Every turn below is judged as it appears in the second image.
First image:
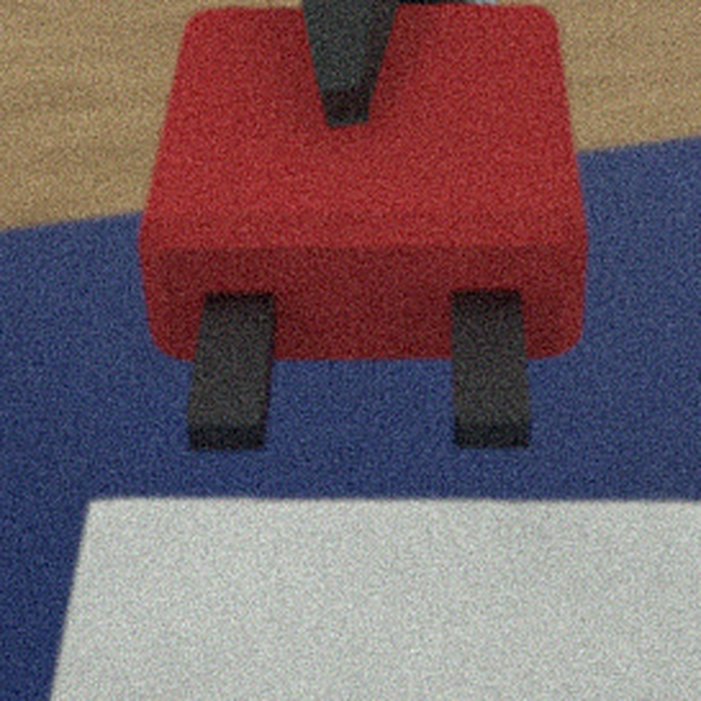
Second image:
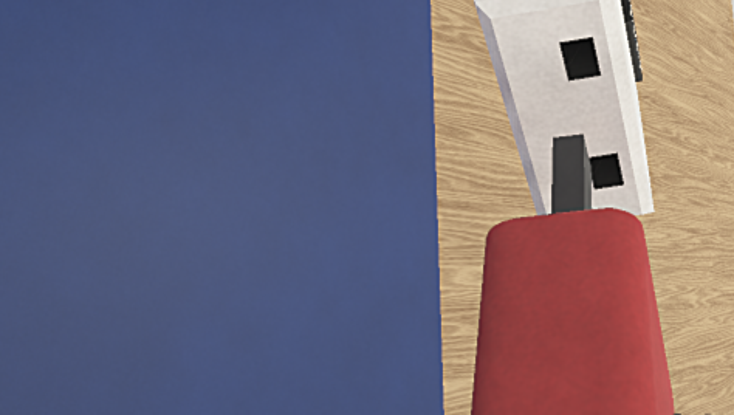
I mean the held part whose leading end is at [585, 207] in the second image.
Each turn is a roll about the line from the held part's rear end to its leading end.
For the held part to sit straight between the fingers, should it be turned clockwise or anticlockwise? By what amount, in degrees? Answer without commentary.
8.2 degrees clockwise
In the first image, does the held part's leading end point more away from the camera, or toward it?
toward
